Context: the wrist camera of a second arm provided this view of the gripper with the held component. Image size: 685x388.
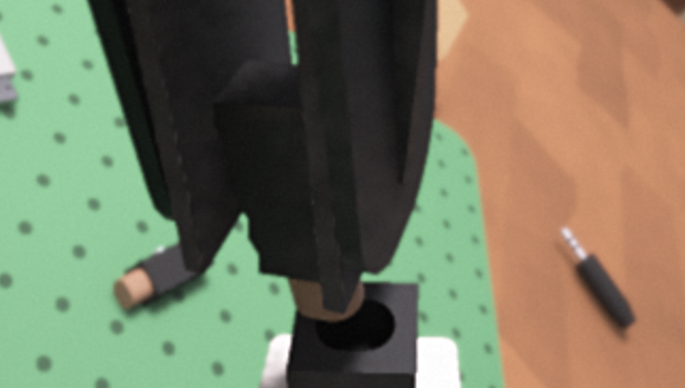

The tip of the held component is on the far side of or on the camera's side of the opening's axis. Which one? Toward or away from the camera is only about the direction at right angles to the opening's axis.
far side

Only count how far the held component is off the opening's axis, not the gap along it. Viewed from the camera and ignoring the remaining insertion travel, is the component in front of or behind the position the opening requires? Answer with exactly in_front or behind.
behind

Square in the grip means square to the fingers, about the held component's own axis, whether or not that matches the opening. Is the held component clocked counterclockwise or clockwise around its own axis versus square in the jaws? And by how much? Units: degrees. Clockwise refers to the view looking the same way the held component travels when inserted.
0 deg

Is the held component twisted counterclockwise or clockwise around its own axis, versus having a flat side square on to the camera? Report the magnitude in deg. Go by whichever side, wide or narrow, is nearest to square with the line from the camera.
clockwise, 35 deg

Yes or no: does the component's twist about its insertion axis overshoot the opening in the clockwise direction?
Yes

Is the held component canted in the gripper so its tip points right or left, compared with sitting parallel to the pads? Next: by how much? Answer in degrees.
right, 9 deg

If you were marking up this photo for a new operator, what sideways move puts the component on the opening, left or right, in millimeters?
Right, 2.5 mm

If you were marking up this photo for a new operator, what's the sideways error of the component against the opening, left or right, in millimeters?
Left, 2.5 mm

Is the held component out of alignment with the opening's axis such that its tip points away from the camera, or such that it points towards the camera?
towards

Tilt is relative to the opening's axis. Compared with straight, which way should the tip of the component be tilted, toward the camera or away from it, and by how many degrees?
Away from the camera, 4°
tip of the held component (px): [329, 298]
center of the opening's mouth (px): [355, 324]
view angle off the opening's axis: 38 deg
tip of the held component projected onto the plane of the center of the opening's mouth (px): [330, 313]
